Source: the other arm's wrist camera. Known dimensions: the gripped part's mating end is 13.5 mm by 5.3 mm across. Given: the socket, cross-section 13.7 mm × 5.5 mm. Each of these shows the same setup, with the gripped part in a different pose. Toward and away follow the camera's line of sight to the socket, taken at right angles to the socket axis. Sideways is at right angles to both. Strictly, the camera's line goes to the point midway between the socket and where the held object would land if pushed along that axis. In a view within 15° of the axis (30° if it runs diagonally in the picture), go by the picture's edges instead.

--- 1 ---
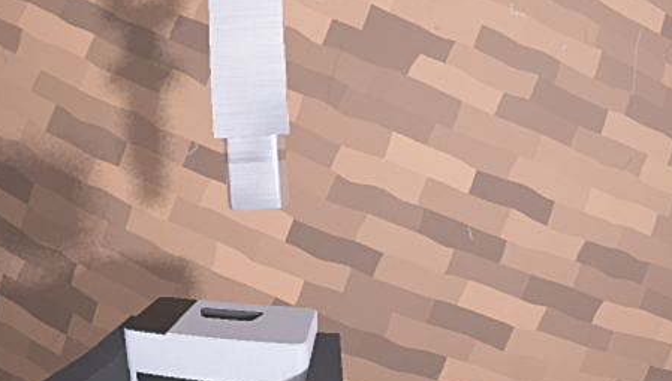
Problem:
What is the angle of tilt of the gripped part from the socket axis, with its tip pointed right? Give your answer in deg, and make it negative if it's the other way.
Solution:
+5
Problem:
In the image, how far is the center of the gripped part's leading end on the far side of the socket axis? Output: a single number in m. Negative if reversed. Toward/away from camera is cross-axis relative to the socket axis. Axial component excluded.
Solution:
-0.0039
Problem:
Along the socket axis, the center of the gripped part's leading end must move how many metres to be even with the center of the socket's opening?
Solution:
0.0254 m

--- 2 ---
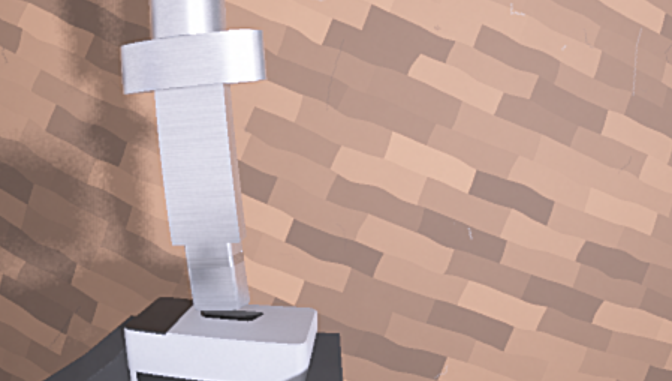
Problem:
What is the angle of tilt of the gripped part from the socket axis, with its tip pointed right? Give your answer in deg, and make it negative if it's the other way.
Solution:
+7
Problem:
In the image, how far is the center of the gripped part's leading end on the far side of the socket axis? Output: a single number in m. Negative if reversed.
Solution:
-0.0003
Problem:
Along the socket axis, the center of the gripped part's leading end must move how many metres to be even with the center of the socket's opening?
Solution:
0.0020 m

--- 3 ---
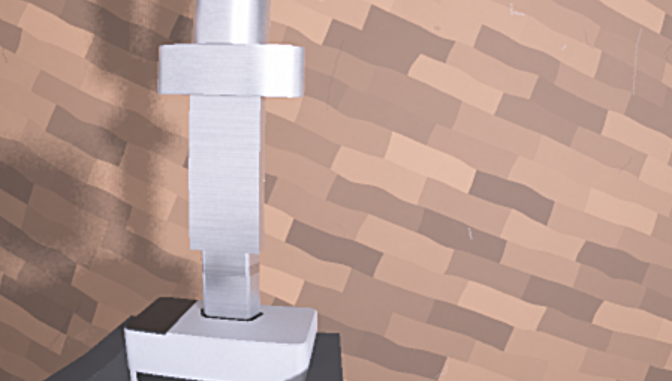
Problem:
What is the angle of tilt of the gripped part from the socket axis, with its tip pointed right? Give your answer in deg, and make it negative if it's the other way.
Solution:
0
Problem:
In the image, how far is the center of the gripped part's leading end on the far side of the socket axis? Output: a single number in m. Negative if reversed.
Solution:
0.0000
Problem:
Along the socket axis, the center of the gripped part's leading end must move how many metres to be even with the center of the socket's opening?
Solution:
0.0001 m

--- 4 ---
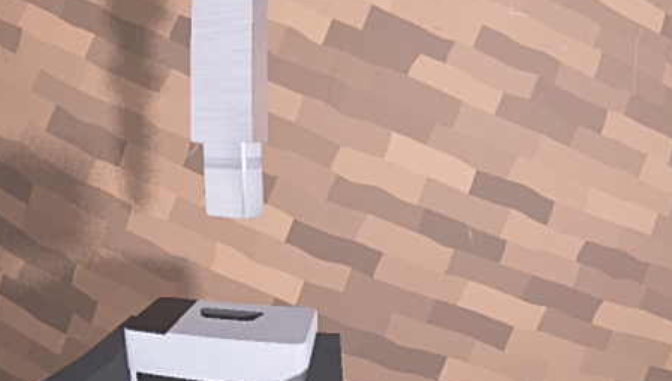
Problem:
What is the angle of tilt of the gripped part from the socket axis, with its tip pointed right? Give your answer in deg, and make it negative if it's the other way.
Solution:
+2
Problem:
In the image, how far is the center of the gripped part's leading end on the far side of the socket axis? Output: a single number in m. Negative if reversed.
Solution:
-0.0046
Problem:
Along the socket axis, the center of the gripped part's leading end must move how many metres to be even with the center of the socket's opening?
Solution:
0.0241 m

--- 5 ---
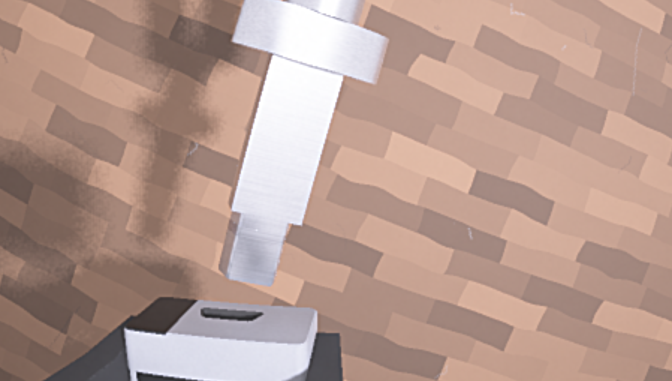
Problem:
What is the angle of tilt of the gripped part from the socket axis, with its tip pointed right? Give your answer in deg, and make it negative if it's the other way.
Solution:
-14
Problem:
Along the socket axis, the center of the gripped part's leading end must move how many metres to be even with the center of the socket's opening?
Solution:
0.0089 m

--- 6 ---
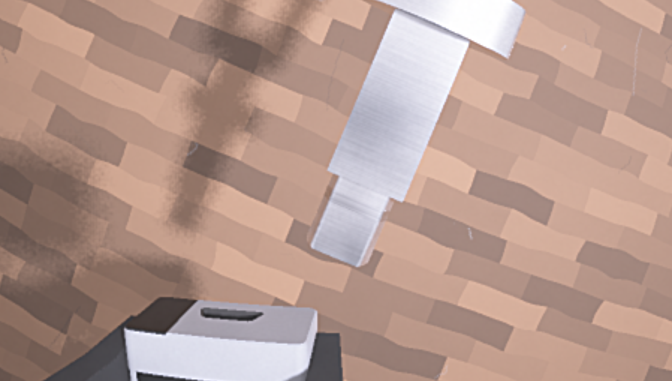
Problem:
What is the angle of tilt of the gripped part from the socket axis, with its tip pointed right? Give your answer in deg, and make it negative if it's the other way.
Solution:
-21
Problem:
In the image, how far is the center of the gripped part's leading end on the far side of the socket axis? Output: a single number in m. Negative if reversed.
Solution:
-0.0135
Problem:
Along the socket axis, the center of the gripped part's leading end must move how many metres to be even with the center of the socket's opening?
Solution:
0.0178 m

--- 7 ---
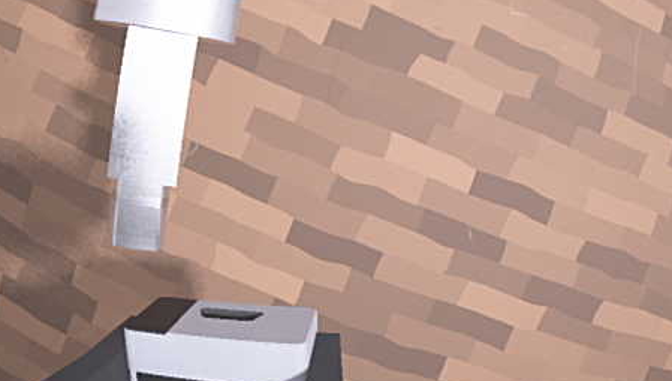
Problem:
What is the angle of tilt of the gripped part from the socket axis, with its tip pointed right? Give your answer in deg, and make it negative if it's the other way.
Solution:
-7
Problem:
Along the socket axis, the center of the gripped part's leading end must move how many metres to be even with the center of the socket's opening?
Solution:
0.0145 m

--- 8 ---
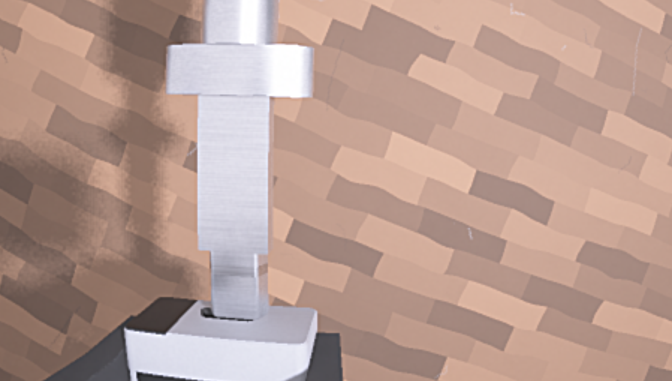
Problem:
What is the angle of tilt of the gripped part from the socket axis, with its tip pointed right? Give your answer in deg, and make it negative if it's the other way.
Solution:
0
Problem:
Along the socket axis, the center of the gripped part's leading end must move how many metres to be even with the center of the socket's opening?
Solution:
0.0002 m
